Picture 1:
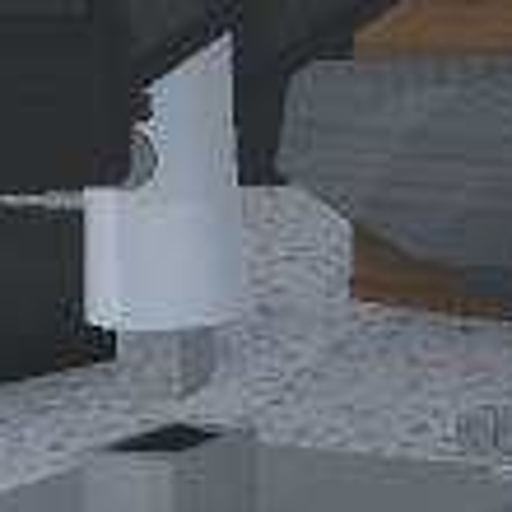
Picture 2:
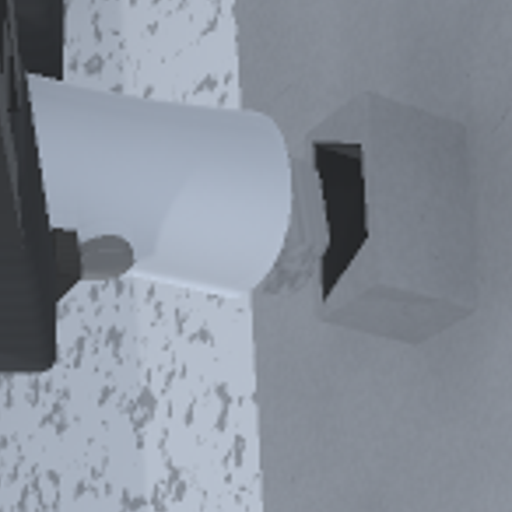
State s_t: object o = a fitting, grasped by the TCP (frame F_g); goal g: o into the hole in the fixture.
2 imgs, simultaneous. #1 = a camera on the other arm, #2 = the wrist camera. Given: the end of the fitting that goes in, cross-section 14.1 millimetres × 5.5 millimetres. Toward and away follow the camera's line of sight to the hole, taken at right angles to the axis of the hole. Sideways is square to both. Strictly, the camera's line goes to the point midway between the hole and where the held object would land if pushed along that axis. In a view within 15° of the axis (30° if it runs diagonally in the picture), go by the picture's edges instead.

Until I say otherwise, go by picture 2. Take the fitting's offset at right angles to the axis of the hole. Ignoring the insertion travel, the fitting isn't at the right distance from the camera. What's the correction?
Move it farther from the camera.
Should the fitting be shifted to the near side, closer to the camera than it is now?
No
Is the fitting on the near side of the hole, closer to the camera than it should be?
Yes
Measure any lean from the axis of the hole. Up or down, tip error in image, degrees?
Up 4.9°
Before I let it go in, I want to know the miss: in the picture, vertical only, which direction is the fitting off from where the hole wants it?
Down
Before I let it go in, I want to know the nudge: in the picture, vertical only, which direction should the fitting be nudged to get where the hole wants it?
Up
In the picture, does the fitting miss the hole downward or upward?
It misses downward in the picture.
